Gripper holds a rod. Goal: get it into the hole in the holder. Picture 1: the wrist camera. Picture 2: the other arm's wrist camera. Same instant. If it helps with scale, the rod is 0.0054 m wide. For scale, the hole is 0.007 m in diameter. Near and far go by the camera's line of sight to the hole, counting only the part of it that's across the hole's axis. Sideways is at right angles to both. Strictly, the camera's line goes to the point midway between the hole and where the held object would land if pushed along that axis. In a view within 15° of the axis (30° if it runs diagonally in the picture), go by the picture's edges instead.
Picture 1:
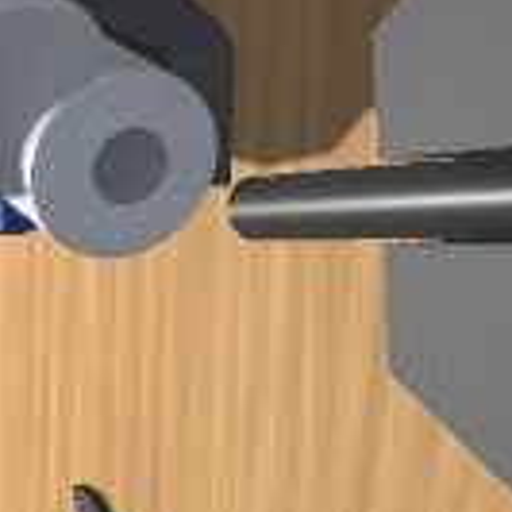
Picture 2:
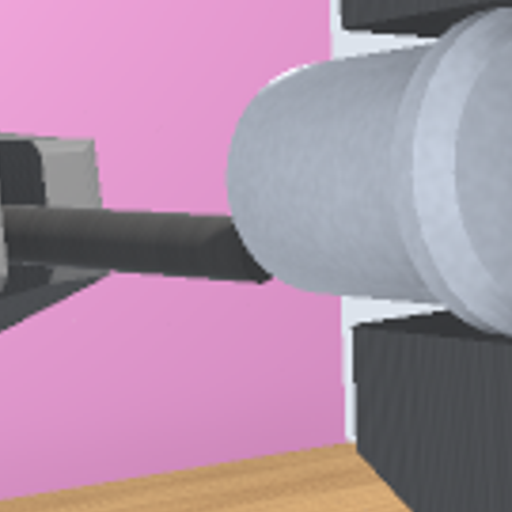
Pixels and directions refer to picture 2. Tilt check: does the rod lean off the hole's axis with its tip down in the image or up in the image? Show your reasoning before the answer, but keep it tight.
Tip at (262, 250)
20 mm back along its center line: (84, 238)
If it were straight, that would be at (156, 245)
The difference has a component of 7.3 px up in the image
At about 11.0 px/mm, that's 7.3 / 11.0 = 0.7 mm
Its rear end leans asin(0.7 / 20) = 2° that way, so its tip points down in the image
Answer: Down
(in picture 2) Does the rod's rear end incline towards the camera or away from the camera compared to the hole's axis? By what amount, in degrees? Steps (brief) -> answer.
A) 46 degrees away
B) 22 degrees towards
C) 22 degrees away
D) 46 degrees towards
Tip at (262, 250)
20 mm back along its center line: (84, 238)
If it were straight, that would be at (156, 245)
The difference has a component of 78.5 px towards the camera
At about 10.46 px/mm, that's 78.5 / 10.46 = 7.5 mm
Its rear end leans asin(7.5 / 20) = 22° that way, so its tip points away from the camera
Answer: B
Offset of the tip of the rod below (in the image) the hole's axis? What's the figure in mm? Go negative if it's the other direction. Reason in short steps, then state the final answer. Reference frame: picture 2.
Tip at (262, 250), hole at (327, 178)
Gap along the axis ≈ 10.7 mm
Pushed straight in, it lands at (333, 253)
Its miss has a component of 75.5 px down in the image
Scale that way ≈ 13.41 px/mm
Offset = 75.5 / 13.41 = 5.6 mm
Answer: 5.6
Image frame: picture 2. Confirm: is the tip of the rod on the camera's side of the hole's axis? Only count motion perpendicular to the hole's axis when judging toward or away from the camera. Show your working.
Picture 2: tip at (262, 250), hole at (327, 178)
Picture 1: tip at (256, 208), hole at (131, 166)
Let g be the gap along the axis, d the offset away from picture 2's camera, and s the offset downward in picture 2
s ≈ 5.6 mm
In picture 2 it looks 5.4 mm out along the axis: 0.53 g - 0.85 d + 0.05 s = 5.4
In picture 1 it looks 10.1 mm out along the axis: 0.57 g + 0.48 d + 0.67 s = 10.1
Solving: g = 10.6 mm, d = 0.6 mm
Answer: No
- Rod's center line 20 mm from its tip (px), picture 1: (400, 201)
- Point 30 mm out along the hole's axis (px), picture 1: (338, 304)
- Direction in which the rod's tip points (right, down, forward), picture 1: [-0.68, 0.05, 0.73]
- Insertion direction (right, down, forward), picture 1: [-0.69, -0.33, 0.65]
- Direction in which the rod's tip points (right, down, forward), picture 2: [0.87, 0.02, -0.49]
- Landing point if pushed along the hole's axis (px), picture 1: (189, 166)
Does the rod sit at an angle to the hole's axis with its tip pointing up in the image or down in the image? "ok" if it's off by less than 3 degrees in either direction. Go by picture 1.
Down
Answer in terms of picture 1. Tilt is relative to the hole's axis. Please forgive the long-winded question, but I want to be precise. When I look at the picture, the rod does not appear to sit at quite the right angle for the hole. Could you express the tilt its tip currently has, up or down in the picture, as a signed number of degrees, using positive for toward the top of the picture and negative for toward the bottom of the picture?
-17°
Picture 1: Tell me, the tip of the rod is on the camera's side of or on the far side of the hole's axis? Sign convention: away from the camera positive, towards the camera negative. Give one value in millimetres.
5.0
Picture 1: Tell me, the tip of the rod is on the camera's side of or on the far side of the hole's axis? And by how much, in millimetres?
5.0 mm to the far side
